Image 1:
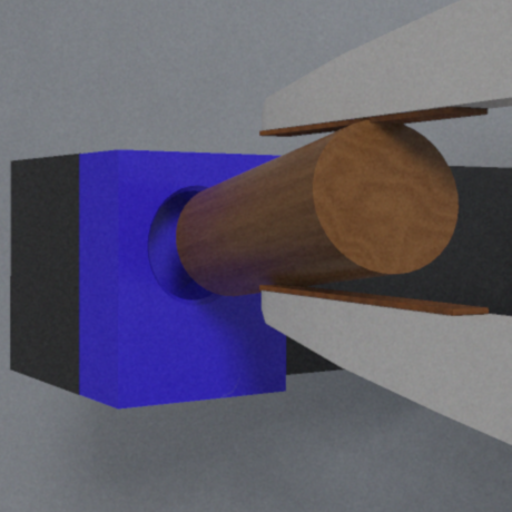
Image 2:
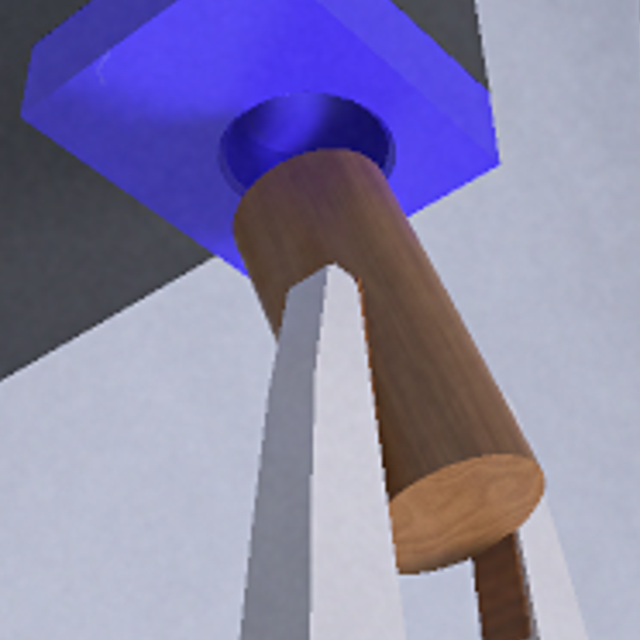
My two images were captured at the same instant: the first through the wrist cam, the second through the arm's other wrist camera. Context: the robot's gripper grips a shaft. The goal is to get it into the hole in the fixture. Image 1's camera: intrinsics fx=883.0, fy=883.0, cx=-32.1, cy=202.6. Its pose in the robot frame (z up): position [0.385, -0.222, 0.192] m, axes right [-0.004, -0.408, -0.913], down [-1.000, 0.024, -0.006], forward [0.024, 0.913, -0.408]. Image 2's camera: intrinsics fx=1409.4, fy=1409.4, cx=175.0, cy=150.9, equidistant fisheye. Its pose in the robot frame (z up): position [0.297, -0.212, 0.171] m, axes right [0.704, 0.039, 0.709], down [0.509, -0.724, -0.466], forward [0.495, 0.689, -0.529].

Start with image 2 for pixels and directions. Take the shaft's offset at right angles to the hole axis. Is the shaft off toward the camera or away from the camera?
away from the camera
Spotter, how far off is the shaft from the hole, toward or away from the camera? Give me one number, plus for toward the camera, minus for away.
-1.1 mm
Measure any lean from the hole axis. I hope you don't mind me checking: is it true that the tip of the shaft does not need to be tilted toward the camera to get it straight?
No
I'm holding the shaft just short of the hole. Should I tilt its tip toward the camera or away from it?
Toward the camera.
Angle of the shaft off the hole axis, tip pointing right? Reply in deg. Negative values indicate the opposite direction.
-18
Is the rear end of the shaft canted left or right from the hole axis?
Right
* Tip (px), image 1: (229, 240)
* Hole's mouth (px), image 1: (197, 245)
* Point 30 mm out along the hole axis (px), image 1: (346, 254)
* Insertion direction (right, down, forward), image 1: [-0.41, 0.01, 0.91]
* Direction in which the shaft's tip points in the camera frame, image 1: [-0.14, 0.16, 0.98]
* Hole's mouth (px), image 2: (306, 157)
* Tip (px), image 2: (310, 212)
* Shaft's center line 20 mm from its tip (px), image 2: (377, 351)
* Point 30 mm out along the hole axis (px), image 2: (310, 386)
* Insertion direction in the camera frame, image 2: [0.05, -0.71, 0.70]
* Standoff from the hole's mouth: 6.9 mm
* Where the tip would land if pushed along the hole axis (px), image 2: (309, 164)
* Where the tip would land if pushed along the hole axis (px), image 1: (199, 238)
